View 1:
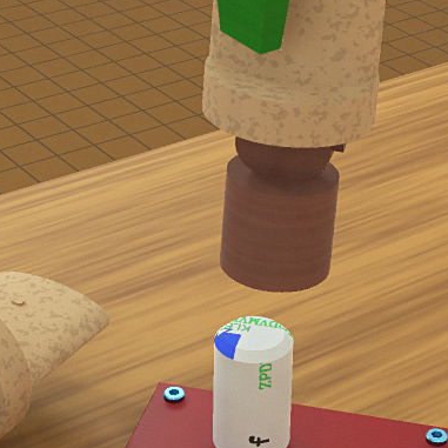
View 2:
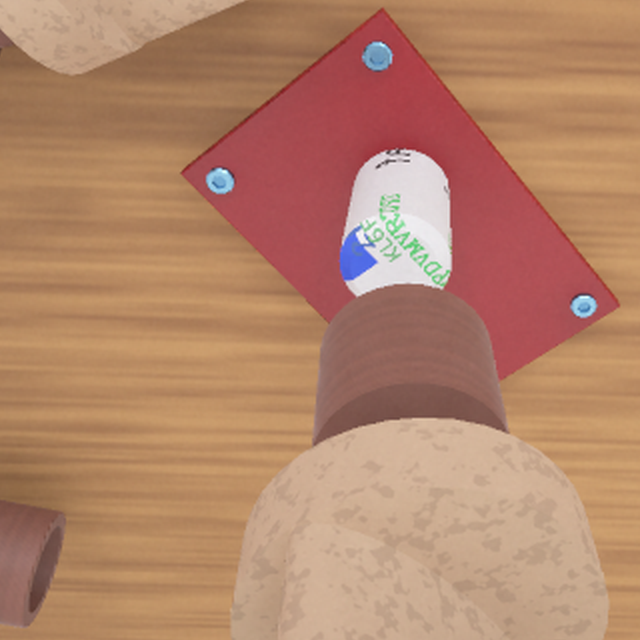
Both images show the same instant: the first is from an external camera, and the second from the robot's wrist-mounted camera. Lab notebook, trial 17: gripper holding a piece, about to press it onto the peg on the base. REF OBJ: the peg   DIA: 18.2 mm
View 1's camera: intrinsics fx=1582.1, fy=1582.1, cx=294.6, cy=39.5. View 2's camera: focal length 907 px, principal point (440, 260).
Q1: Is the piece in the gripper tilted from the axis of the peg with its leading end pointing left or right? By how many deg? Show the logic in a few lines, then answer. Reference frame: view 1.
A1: Leading end at (274, 265)
50 mm back along its center line: (293, 57)
If it were straight, that would be at (281, 60)
The difference has a component of 12.0 px right
At about 4.72 px/mm, that's 12.0 / 4.72 = 2.5 mm
Its tail end leans asin(2.5 / 50) = 3° that way, so its leading end points left
Answer: Left, 3°

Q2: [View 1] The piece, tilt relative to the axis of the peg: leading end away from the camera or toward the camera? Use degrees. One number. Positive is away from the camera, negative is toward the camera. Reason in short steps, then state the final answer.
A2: If it were straight, the piece would be seen about 59° from end-on
It's seen about 62° from end-on
Its tail end leans 62 - 59 = 3° away from the camera, so its leading end points toward the camera
Answer: -3

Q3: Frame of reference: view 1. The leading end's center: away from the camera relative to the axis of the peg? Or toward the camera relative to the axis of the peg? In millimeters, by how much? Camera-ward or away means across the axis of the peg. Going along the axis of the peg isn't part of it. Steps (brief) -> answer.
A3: View 1: leading end at (274, 265), peg at (253, 333)
View 2: leading end at (406, 356), peg at (394, 269)
Let g be the gap along the axis, d the offset away from view 1's camera, and s the offset to the right in view 1
s ≈ 4.3 mm
In view 1 it looks 15.0 mm out along the axis: 0.84 g + 0.55 d = 15.0
In view 2 it looks 12.4 mm out along the axis: 0.49 g - 0.73 d + 0.48 s = 12.4
Solving: g = 18.8 mm, d = -1.5 mm
Answer: Toward, 1.5 mm
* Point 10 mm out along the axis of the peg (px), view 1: (254, 295)
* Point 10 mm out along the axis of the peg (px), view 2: (392, 301)
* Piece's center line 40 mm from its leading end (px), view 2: (418, 573)
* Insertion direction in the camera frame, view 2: [0.00, -0.48, 0.88]
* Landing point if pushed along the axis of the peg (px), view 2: (410, 289)
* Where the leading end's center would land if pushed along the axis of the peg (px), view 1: (272, 337)

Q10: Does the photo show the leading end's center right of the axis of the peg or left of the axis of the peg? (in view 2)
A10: Right

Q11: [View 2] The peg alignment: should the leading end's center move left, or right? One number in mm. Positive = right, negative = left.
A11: -2.7
